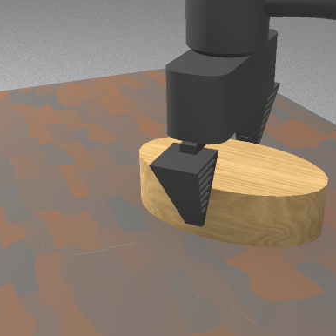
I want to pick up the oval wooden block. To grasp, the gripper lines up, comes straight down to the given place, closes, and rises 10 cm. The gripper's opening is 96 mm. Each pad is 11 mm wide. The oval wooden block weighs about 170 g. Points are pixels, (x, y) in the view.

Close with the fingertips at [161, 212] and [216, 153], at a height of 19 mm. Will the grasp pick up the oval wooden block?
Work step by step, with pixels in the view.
Way in: clear.
The fingers overlap it by 18 mm from their tips.
Width at the pads: 70 mm
Once gripped, the pads press on it about 10° from head-on.
Weight: about 170 g
Center of mass: [228, 187], 28 mm horizontally from the middle of where it's gripped
The pads can hold that.
Answer: Yes.
